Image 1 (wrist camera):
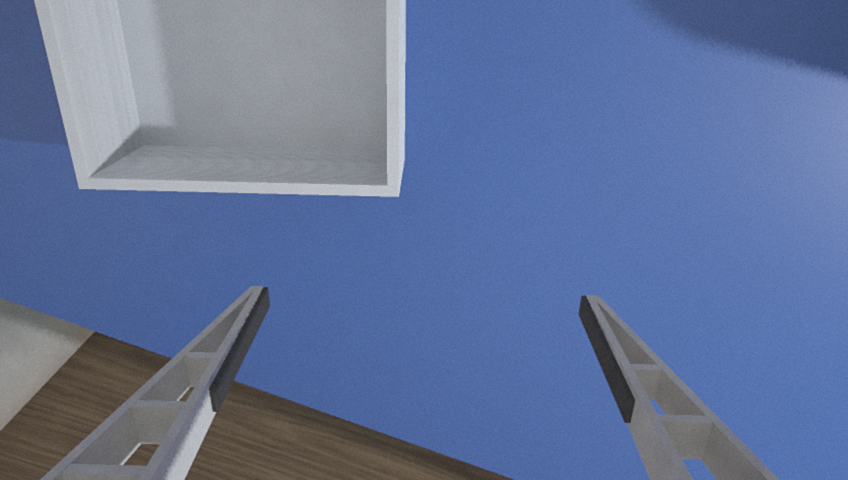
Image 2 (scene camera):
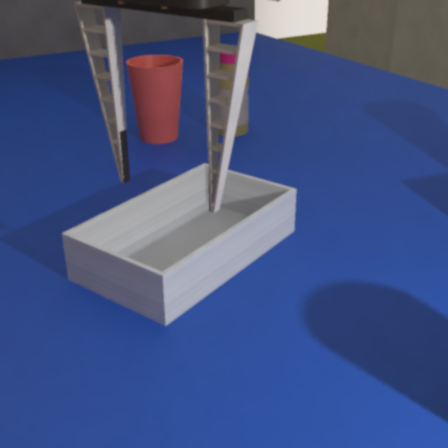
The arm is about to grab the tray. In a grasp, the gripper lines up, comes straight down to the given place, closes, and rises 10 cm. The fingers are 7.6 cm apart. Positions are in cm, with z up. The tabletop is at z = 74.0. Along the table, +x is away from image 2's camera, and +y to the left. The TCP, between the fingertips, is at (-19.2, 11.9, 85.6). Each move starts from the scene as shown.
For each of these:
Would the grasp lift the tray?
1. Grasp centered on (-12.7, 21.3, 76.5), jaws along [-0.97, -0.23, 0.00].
No
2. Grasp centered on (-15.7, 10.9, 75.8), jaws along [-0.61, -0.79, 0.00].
Yes
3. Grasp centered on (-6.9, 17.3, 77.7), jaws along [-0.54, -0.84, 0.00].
Yes
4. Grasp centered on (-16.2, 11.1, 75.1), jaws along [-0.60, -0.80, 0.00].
Yes
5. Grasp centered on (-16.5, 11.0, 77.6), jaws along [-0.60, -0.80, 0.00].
Yes
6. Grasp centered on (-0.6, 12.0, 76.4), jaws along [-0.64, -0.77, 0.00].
Yes
